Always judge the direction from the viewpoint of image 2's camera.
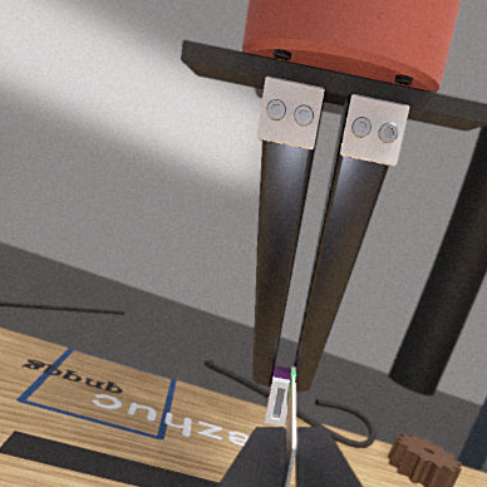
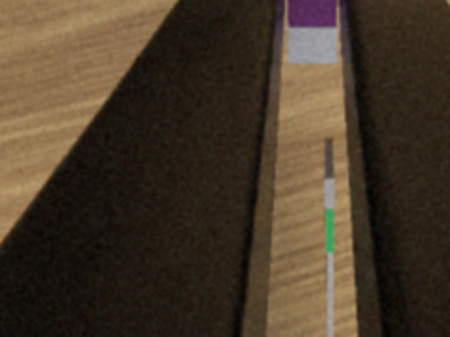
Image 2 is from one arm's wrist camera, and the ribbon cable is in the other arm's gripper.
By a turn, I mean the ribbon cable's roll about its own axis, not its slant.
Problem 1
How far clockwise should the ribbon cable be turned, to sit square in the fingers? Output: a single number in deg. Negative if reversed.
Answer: 9
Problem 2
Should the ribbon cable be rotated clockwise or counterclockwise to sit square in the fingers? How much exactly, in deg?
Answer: Clockwise, 9°
